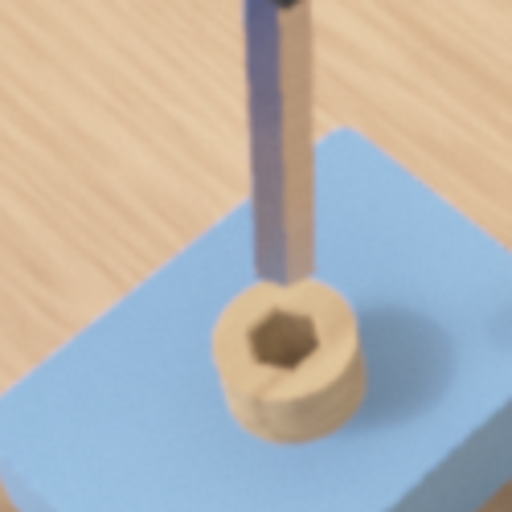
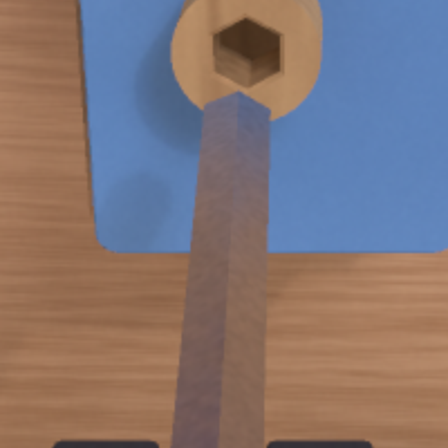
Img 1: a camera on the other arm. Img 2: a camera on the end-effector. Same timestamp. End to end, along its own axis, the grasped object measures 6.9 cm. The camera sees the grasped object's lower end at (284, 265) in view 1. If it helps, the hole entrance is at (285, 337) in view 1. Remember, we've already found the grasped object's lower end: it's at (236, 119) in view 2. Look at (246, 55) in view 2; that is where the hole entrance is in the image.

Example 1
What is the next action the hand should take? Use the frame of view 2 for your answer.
Swing the grasped object's back end 4 deg left and 10 deg toward the camera, pivoting on its leading end. Roll it 7 deg counterclockwise, as seen from its back end. Move the grasped object 0.20 cm toward the camera. Then push it straight in.
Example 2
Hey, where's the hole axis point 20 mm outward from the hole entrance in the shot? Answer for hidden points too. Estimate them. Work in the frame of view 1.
(257, 233)
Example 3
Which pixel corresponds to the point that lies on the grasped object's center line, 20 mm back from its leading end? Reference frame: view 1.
(280, 129)
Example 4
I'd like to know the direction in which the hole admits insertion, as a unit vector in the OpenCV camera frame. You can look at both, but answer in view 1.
[0.01, 0.59, 0.81]
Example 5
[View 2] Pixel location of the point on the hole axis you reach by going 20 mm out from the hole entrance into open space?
(231, 134)
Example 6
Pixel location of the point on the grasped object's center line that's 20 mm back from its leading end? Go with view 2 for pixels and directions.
(228, 255)
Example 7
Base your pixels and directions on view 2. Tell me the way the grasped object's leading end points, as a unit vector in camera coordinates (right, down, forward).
[-0.03, -0.49, 0.87]
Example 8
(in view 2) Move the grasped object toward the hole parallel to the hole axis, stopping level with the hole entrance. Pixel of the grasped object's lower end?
(244, 73)
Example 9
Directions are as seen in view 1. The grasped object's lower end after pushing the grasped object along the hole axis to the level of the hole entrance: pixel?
(300, 326)
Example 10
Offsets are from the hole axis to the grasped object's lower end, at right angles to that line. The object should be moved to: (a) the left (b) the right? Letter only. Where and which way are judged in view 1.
a
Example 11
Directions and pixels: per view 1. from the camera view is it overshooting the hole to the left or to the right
to the right
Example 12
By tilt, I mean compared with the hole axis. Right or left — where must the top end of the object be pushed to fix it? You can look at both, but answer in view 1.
It must be pushed to the left.
